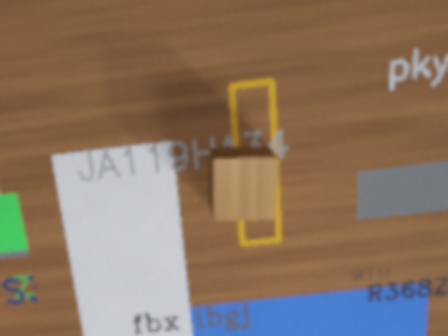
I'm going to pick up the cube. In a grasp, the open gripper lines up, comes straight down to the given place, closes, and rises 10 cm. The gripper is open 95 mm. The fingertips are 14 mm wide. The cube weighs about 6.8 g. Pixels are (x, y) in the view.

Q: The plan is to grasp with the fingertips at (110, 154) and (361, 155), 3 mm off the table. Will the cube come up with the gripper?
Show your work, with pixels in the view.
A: Way in: clear.
The fingers overlap it by 19 mm from their tips.
Width at the pads: 22 mm
Once gripped, the pads press on it head-on.
Weight: about 6.8 g
Center of mass: (241, 182), 9 mm horizontally from the middle of where it's gripped
The pads can hold that.
Answer: Yes.
